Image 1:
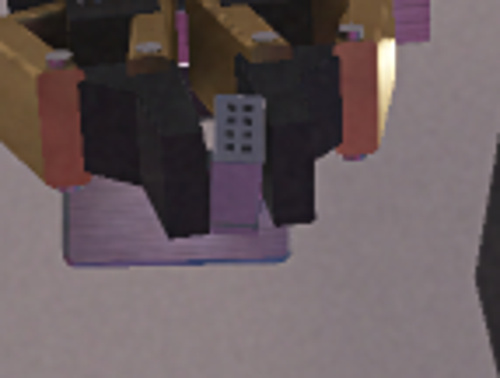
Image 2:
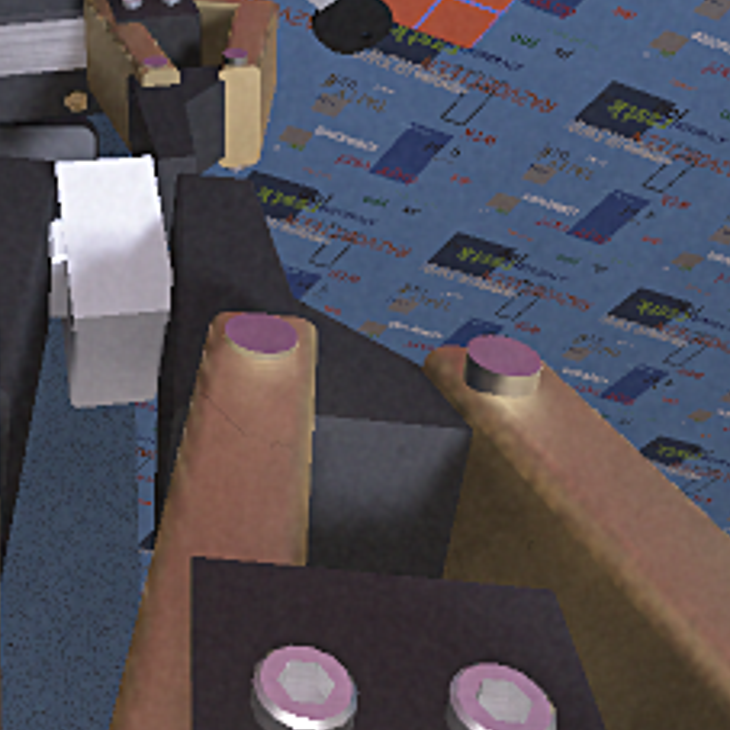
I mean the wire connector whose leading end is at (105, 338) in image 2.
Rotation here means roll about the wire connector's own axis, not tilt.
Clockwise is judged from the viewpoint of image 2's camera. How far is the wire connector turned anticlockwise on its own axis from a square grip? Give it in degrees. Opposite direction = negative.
12

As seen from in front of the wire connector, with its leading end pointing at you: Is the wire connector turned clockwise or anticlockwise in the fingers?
clockwise

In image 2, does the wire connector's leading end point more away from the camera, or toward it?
away

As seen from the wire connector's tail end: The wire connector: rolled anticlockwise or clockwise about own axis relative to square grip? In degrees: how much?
anticlockwise, 12 degrees
